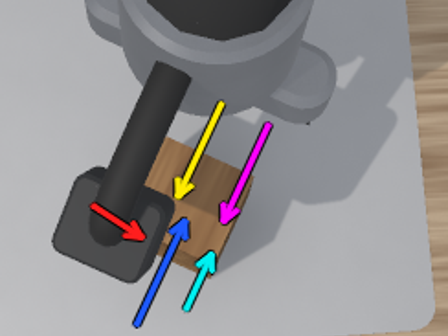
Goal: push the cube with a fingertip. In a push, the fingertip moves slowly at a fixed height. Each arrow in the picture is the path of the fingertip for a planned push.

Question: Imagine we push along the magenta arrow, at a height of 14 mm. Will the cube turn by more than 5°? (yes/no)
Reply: yes
